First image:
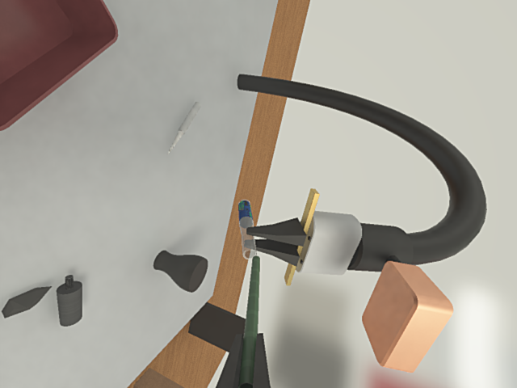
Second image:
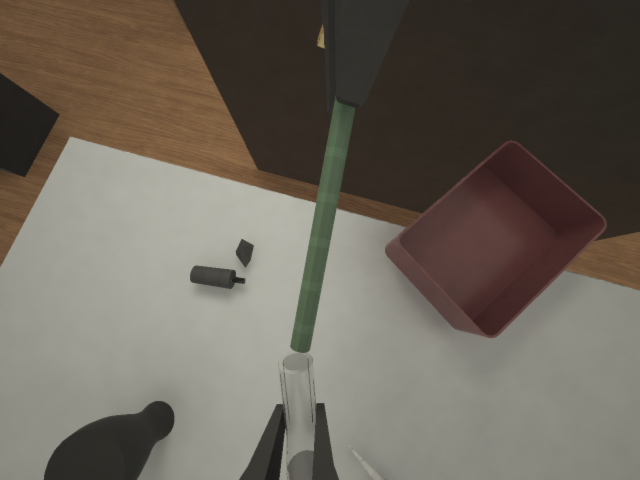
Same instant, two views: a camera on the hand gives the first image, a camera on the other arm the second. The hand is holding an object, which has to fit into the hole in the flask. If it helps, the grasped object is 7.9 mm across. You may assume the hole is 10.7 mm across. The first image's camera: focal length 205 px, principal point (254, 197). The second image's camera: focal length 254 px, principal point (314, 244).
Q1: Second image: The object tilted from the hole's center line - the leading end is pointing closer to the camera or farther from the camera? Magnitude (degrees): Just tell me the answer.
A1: Closer, 8°
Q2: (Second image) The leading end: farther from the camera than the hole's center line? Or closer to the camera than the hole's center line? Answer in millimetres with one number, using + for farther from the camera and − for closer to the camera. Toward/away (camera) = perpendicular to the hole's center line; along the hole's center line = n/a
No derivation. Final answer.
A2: -5.6
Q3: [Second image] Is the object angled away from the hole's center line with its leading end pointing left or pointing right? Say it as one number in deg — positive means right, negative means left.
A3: -15
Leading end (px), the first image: (256, 259)
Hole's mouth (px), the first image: (249, 254)
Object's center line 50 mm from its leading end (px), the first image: (253, 292)
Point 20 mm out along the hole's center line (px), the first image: (251, 269)
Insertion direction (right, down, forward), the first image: [-0.10, -0.44, 0.89]
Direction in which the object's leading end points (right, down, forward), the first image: [0.04, -0.20, 0.98]
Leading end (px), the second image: (300, 347)
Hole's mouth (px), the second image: (295, 361)
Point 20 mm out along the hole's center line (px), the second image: (291, 318)
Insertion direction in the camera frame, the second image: [0.07, 0.97, 0.24]
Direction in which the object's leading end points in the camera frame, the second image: [-0.18, 0.98, 0.07]
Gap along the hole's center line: 10.2 mm
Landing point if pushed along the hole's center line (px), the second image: (302, 370)
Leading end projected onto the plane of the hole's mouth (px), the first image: (255, 252)
